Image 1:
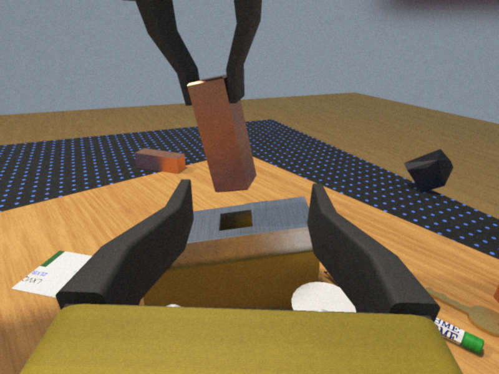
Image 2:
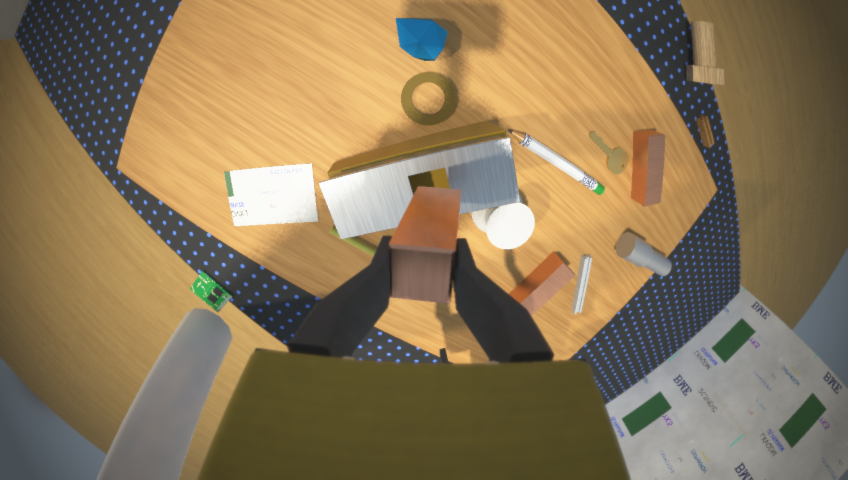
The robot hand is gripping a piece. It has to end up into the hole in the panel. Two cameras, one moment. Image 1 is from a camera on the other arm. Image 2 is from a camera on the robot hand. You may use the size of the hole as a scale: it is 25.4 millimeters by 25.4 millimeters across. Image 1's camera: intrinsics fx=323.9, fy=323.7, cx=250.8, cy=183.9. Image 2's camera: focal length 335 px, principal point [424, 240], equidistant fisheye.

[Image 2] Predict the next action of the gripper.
Tilt the piece's tail end 5° right and 3° away from the camera, pivoting on its tip. Twist it 16° counterclockwise, as seen from its tail end. Shift the piece 5.6 mm left. Then push it straight in.

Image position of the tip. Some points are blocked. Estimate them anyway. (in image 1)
[236, 184]

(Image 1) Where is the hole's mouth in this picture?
[235, 219]

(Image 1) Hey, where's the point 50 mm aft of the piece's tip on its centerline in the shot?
[220, 117]

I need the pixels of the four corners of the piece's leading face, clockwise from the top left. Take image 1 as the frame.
[227, 180], [255, 177], [247, 189], [217, 192]

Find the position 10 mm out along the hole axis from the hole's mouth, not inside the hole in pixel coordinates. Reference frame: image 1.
[233, 208]

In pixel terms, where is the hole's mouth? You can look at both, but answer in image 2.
[430, 189]

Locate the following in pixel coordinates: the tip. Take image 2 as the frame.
[438, 207]

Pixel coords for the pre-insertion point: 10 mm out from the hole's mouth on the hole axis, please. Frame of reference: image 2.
[430, 194]

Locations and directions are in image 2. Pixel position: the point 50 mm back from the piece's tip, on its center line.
[428, 245]

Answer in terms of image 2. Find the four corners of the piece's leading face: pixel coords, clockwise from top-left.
[420, 187], [459, 190], [456, 226], [419, 223]

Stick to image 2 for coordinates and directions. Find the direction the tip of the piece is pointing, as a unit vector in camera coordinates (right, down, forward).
[0.13, -0.44, 0.89]

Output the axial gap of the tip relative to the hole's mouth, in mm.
30.0 mm

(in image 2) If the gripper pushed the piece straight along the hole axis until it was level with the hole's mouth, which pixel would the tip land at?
[439, 189]

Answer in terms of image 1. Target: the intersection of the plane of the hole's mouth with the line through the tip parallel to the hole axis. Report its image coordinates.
[242, 219]
